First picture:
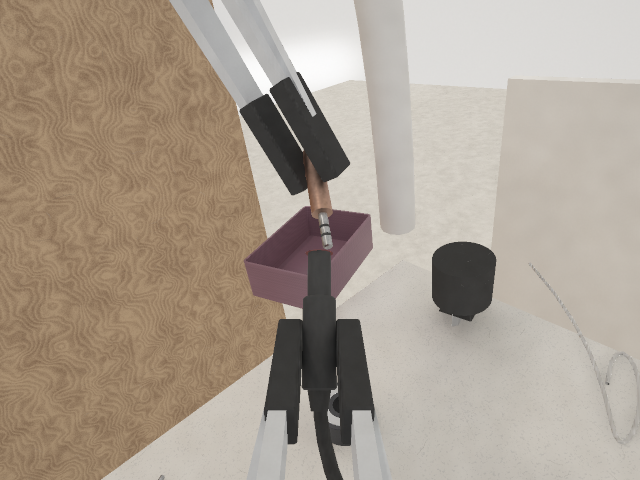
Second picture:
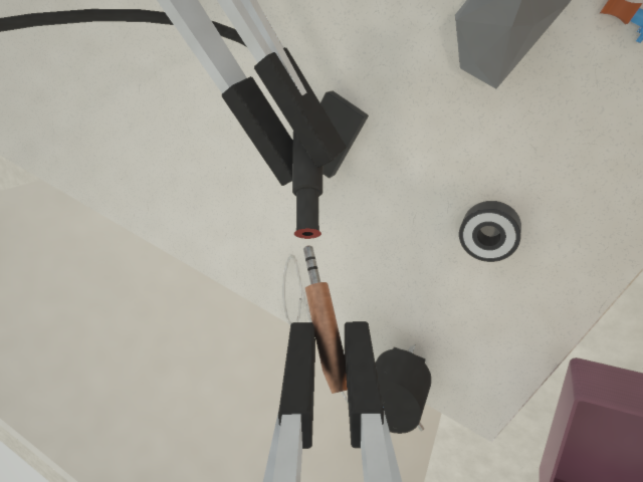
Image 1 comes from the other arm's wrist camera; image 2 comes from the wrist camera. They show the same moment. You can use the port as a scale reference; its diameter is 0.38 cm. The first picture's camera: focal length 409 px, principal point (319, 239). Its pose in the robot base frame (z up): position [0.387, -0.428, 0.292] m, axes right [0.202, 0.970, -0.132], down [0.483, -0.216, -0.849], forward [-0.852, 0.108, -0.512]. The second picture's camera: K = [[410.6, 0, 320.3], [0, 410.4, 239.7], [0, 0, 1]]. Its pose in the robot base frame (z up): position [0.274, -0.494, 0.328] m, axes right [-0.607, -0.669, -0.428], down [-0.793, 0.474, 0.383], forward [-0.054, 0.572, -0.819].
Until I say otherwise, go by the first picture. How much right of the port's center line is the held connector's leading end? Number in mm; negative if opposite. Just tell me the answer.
3.0

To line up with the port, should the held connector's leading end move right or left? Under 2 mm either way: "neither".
Left

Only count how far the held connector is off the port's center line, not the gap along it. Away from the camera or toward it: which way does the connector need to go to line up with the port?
toward

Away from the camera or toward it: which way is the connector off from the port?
away

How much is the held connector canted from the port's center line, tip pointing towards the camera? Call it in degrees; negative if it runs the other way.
8

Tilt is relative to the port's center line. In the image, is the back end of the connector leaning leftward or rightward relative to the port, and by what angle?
Leftward, 8°
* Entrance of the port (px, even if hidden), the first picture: (319, 253)
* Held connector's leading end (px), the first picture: (328, 247)
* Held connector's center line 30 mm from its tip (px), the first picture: (316, 177)
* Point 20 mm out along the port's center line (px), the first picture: (319, 199)
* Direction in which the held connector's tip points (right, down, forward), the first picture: [0.14, 0.88, -0.45]
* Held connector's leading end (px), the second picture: (307, 246)
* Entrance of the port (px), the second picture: (307, 233)
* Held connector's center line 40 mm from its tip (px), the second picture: (334, 366)
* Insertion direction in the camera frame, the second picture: [-0.01, -0.94, 0.35]
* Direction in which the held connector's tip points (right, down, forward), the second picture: [-0.21, -0.92, 0.33]
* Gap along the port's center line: 3.0 mm
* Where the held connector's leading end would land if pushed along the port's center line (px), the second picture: (307, 238)
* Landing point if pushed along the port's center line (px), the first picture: (328, 256)
